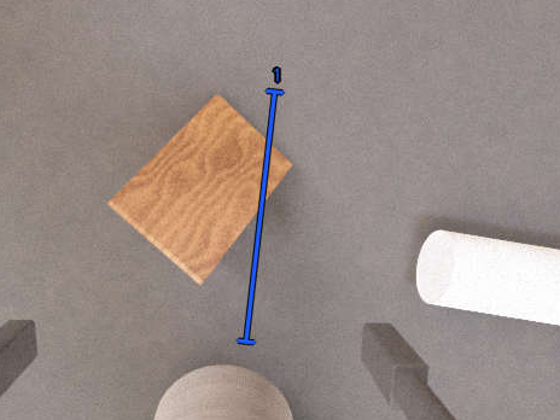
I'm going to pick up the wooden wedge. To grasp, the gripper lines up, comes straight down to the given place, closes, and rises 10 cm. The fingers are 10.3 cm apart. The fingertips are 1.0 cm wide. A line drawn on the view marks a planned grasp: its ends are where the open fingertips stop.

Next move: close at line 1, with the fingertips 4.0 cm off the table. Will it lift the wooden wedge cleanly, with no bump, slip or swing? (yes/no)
no
